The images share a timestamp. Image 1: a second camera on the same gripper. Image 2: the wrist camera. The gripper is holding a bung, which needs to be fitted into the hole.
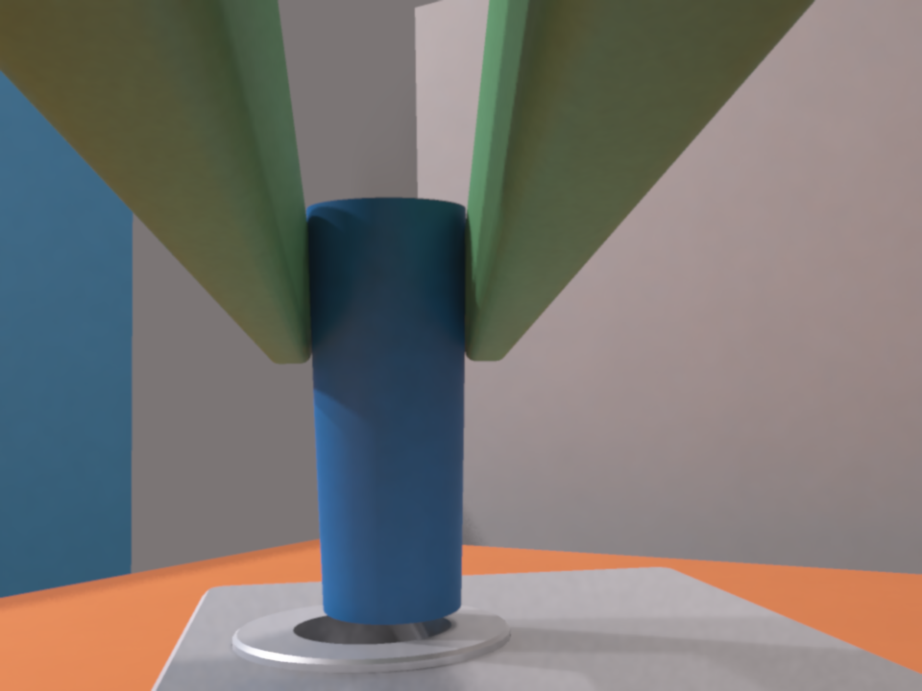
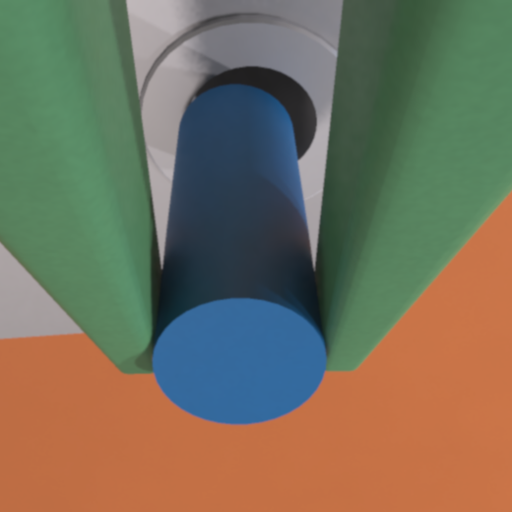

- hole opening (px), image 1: (372, 626)
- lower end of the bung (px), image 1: (392, 605)
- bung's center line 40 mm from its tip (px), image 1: (386, 228)
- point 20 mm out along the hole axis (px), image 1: (370, 435)
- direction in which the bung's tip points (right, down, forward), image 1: [0.02, 1.00, -0.01]
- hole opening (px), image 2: (252, 124)
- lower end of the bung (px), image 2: (236, 136)
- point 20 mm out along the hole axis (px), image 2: (255, 223)
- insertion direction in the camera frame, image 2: [-0.06, -0.72, 0.69]
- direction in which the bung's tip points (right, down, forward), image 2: [-0.06, -0.68, 0.73]
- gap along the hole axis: 1.9 mm
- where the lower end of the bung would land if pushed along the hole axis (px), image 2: (236, 128)
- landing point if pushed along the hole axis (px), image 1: (392, 624)

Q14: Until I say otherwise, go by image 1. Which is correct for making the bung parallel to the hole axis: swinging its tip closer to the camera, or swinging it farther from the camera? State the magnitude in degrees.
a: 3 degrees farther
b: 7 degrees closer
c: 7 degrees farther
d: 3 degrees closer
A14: d

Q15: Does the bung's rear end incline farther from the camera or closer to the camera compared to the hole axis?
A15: closer

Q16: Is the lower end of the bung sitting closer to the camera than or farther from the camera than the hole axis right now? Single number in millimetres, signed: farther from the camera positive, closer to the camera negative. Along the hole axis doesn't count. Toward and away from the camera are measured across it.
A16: 0.6

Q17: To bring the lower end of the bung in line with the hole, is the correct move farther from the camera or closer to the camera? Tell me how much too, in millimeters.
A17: closer, 0.6 mm

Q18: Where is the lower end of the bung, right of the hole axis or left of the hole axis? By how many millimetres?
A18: right, 2.1 mm

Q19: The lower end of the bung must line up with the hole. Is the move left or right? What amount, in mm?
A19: left, 2.1 mm

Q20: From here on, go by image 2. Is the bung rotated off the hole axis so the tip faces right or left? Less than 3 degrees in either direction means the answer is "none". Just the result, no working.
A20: none

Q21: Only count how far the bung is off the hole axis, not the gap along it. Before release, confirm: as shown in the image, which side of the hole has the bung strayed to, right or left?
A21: Left
